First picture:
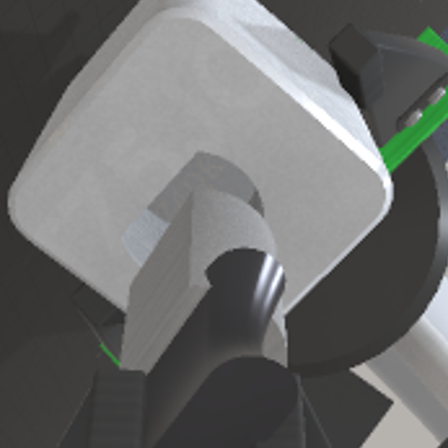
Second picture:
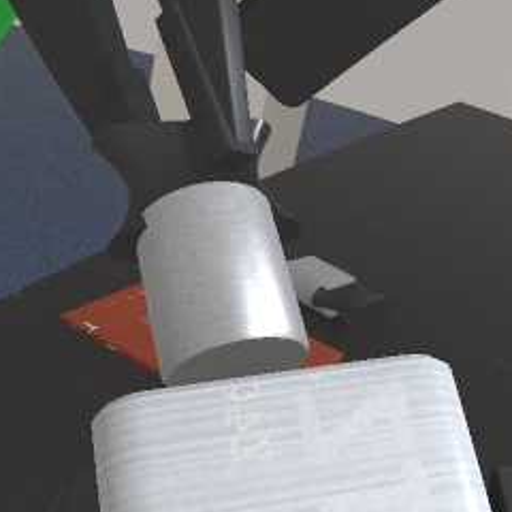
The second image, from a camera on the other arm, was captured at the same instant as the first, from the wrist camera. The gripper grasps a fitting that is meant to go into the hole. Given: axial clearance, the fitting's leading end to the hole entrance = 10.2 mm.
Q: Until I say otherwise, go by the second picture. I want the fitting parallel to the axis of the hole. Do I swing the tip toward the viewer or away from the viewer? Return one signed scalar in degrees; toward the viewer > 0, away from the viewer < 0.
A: +4
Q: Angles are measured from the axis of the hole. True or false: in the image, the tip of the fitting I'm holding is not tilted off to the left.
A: True
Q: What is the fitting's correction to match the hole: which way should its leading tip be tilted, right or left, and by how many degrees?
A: Left, 3 degrees
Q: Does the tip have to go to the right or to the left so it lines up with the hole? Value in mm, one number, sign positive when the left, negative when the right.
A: +0.5
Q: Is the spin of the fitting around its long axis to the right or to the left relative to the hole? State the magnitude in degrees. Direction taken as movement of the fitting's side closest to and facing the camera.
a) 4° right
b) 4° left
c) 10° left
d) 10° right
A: d
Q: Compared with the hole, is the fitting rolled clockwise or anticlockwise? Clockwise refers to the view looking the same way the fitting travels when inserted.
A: anticlockwise
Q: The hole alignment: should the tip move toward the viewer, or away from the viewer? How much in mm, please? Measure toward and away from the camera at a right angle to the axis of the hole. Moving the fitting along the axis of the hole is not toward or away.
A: away, 1.6 mm
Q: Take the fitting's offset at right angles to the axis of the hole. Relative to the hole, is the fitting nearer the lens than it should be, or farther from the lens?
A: Nearer
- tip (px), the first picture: [199, 254]
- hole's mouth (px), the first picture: [191, 220]
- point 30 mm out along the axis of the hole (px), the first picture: [184, 316]
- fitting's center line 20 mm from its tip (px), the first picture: [197, 335]
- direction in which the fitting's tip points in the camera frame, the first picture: [0.03, -0.54, 0.84]
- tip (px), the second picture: [237, 369]
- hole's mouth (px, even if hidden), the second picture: [246, 439]
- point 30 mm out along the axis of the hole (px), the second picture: [215, 263]
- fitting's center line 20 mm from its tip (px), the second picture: [209, 252]
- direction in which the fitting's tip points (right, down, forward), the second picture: [0.25, 0.91, -0.32]
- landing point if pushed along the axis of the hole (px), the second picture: [249, 435]
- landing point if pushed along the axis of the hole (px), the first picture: [200, 225]
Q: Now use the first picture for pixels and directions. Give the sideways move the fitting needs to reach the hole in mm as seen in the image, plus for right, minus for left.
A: -1.5 mm
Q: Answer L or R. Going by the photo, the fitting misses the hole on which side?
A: R
